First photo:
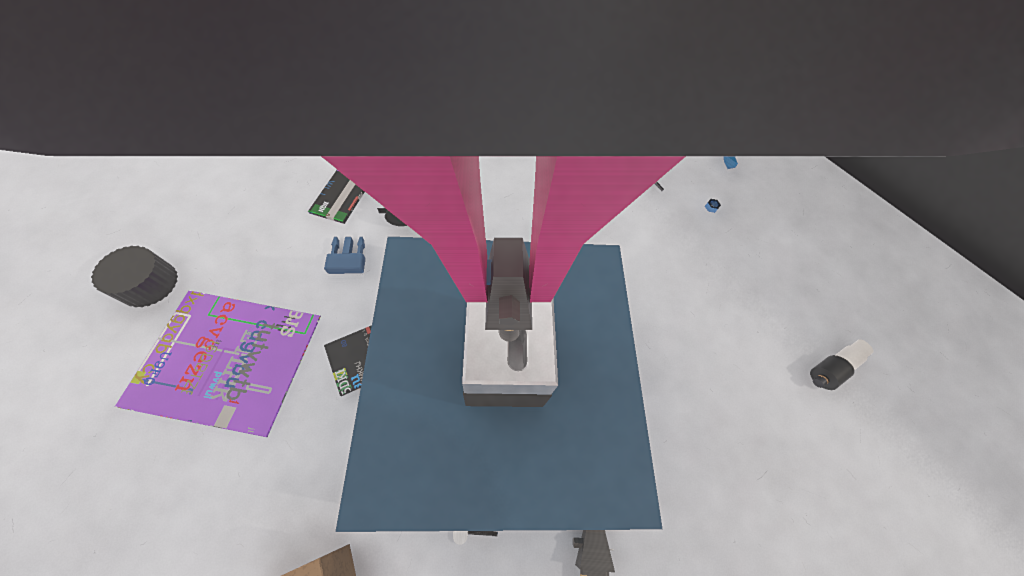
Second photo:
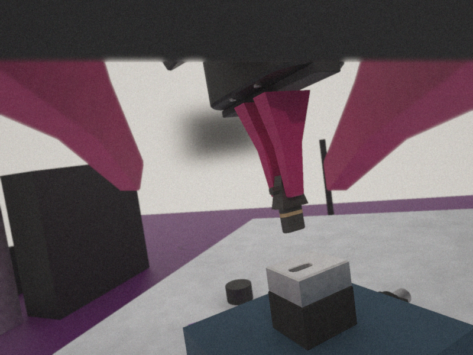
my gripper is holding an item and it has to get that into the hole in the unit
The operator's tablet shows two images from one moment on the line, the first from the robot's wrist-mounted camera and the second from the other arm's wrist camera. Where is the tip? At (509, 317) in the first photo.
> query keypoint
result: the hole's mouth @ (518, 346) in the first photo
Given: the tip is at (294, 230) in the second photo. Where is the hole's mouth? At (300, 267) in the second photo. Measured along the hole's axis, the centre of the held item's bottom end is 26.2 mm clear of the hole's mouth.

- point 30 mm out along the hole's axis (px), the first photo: (525, 319)
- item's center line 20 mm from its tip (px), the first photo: (508, 292)
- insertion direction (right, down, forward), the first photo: [-0.07, 0.45, 0.89]
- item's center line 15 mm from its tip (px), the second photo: (290, 210)
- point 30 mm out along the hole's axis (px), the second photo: (295, 226)
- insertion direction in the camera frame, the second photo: [0.14, 0.99, 0.08]
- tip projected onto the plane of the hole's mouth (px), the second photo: (298, 264)
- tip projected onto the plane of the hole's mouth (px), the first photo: (505, 340)
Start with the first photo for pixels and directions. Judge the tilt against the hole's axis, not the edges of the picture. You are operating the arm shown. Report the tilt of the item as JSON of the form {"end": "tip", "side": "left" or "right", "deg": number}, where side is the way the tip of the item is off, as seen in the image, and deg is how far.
{"end": "tip", "side": "right", "deg": 4}
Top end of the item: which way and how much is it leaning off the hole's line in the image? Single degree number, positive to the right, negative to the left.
-4°
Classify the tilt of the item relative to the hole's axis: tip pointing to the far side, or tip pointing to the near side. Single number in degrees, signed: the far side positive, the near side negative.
1
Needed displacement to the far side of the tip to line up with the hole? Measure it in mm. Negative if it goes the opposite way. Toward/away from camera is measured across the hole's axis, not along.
-1.4
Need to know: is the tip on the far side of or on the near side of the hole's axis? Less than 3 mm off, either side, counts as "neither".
neither
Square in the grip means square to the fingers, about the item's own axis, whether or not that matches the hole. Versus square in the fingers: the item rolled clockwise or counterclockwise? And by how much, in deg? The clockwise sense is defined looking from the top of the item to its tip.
0 deg
